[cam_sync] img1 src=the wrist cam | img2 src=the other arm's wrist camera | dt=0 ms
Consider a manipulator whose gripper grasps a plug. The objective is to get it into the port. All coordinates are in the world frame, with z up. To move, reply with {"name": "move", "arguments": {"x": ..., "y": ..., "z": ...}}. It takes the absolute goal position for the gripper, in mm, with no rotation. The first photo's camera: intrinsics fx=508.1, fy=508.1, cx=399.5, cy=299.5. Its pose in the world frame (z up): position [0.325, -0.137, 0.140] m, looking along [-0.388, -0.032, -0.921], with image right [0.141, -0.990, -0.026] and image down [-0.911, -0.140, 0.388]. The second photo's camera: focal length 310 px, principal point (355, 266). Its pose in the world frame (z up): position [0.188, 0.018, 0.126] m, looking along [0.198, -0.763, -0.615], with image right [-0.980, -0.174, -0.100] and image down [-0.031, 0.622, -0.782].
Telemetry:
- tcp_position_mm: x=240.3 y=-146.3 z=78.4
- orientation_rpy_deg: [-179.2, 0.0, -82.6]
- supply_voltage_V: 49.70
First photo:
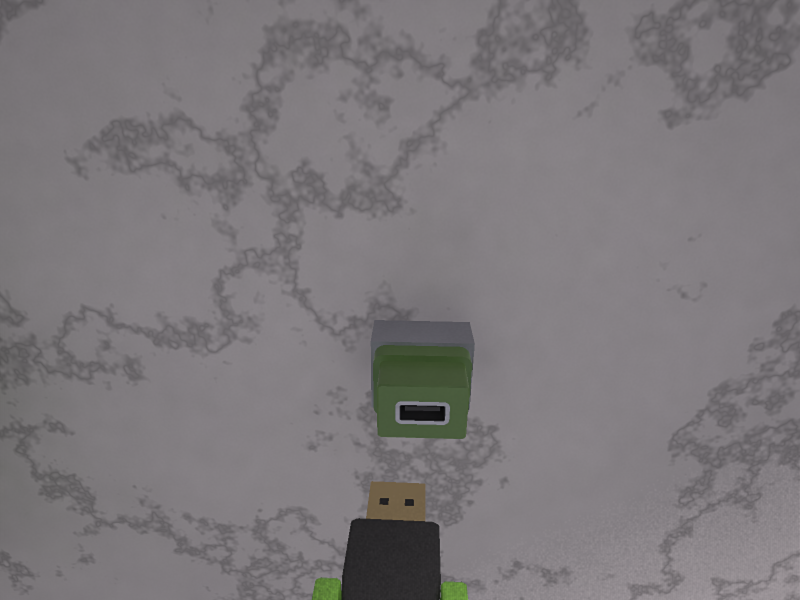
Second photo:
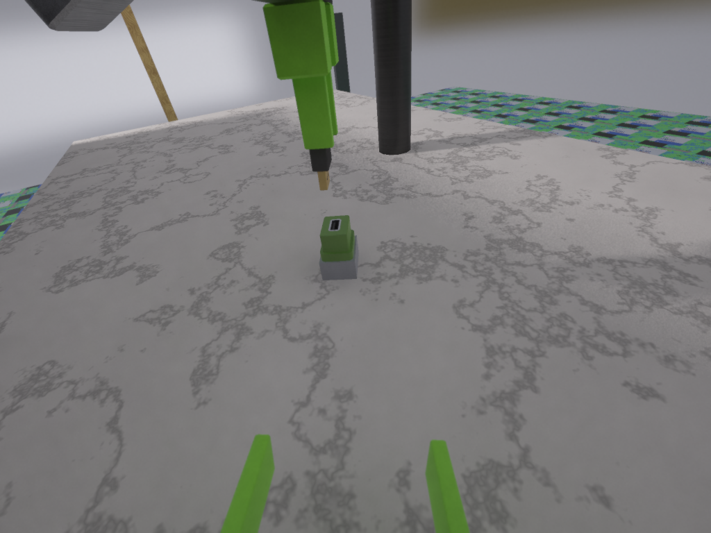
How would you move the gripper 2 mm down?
{"name": "move", "arguments": {"x": 240.3, "y": -146.3, "z": 76.4}}
